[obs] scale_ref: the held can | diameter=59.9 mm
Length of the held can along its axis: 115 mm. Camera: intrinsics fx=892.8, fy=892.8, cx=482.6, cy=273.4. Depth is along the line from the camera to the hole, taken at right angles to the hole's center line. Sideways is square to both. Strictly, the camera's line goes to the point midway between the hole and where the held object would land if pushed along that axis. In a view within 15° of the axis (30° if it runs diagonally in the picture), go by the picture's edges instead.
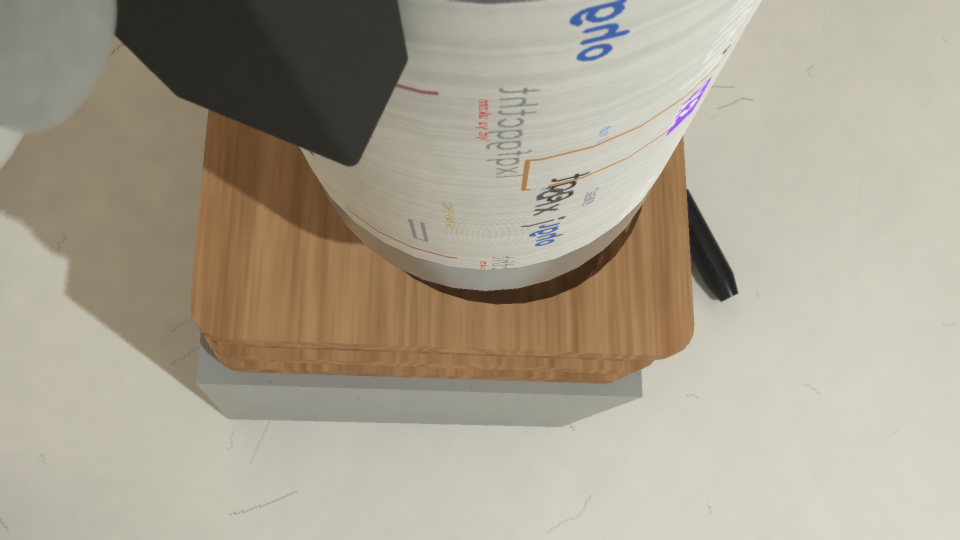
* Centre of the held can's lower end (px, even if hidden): (486,122)
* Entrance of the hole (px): (496,149)
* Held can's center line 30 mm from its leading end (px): (487,38)
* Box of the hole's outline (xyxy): [336, 7, 647, 303]
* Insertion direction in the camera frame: [-0.18, 0.26, 0.95]
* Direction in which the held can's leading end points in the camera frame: [0.00, 0.22, 0.97]
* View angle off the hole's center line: 26 degrees
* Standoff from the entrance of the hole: 27.0 mm
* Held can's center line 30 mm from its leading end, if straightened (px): (525,32)
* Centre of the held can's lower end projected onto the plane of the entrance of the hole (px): (462,179)
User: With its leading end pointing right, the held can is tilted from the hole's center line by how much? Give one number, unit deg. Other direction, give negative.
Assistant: 8
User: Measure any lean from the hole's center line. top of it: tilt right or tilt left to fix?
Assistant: right
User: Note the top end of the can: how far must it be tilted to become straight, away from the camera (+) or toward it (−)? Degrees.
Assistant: 6°
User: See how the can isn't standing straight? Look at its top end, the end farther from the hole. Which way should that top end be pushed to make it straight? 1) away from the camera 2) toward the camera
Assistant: 1
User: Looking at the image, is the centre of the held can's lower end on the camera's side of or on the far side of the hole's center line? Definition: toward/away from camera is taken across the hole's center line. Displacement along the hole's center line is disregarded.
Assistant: Camera's side
